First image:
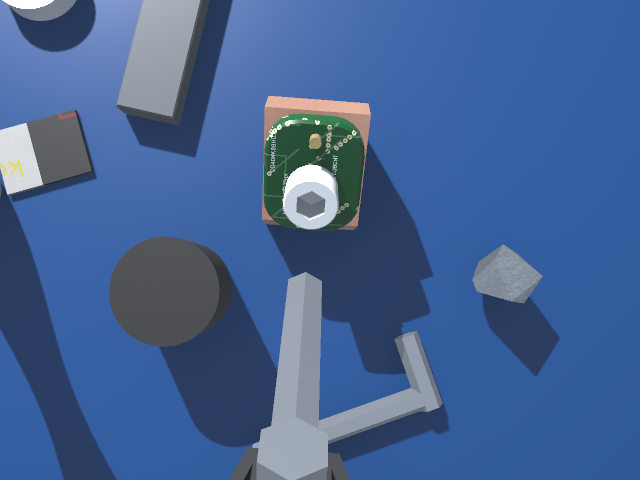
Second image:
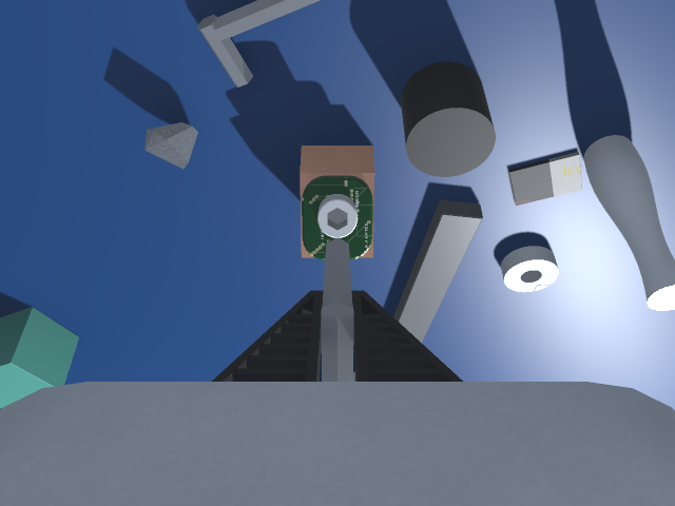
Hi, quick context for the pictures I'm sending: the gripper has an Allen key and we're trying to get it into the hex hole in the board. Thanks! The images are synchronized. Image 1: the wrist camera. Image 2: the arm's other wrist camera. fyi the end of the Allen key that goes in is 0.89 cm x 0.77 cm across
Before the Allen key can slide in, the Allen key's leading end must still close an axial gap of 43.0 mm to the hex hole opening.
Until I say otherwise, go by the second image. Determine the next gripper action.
It's lined up and straight, so push it straight in.
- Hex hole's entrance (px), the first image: [310, 205]
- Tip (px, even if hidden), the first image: [304, 286]
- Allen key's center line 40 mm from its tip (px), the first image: [295, 418]
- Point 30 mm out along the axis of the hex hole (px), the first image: [307, 258]
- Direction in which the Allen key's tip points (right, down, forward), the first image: [0.02, -0.49, 0.87]
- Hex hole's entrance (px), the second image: [337, 219]
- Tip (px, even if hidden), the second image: [337, 249]
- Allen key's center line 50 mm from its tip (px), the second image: [337, 303]
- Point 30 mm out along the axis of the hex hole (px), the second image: [337, 238]
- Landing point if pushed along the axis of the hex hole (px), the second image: [337, 219]
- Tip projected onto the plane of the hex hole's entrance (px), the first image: [310, 205]
